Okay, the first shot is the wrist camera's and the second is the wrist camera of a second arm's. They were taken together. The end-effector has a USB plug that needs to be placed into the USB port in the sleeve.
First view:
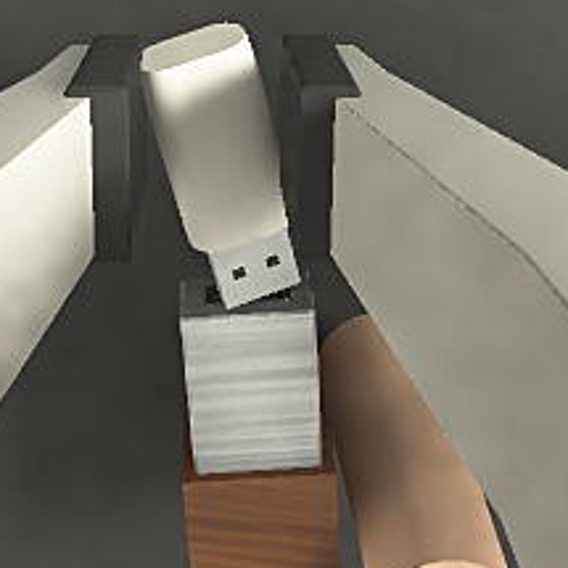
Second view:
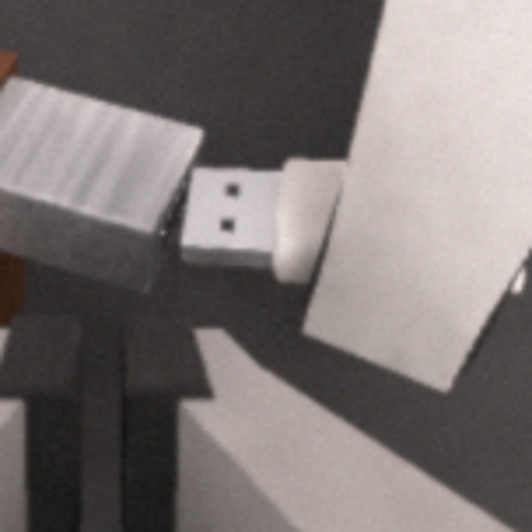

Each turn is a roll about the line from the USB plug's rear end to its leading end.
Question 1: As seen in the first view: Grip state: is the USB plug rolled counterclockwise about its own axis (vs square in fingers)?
yes
